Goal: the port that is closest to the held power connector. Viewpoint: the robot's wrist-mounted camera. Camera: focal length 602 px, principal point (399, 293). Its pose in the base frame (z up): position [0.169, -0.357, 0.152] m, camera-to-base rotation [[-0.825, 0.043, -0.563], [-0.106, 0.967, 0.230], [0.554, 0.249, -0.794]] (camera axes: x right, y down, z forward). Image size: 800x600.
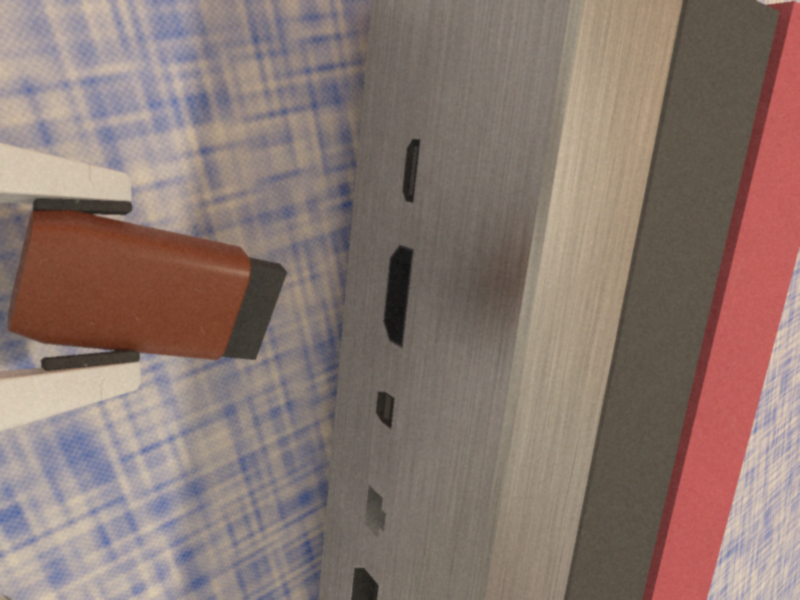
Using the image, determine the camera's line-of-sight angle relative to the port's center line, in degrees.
56 deg

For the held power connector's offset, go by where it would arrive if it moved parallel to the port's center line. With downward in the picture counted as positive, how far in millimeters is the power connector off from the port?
+1.7 mm

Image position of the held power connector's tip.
(266, 309)

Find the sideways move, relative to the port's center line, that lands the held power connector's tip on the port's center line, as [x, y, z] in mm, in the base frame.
[0.0, -4.4, 8.7]

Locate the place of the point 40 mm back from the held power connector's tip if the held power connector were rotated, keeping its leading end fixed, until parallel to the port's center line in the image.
(71, 321)

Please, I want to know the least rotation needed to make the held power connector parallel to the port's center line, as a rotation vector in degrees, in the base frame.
[0, 0, 12]

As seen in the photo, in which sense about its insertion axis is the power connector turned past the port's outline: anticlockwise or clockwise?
clockwise

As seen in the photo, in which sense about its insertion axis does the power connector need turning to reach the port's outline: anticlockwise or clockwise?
anticlockwise

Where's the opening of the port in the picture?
(397, 294)

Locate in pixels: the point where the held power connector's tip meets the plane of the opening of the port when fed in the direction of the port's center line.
(376, 302)

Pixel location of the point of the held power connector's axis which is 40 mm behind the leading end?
(75, 279)

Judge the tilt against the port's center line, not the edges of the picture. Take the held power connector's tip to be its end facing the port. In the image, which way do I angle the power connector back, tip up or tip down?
Tip up

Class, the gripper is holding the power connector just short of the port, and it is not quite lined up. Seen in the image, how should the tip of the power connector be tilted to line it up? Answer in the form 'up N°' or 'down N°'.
up 11°

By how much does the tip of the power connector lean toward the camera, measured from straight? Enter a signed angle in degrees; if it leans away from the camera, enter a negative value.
-3°

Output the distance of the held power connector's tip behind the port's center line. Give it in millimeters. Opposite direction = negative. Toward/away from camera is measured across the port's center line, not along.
9.6

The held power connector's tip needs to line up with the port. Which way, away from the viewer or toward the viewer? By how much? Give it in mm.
Toward, 9.6 mm

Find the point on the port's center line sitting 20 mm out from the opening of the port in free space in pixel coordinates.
(324, 298)
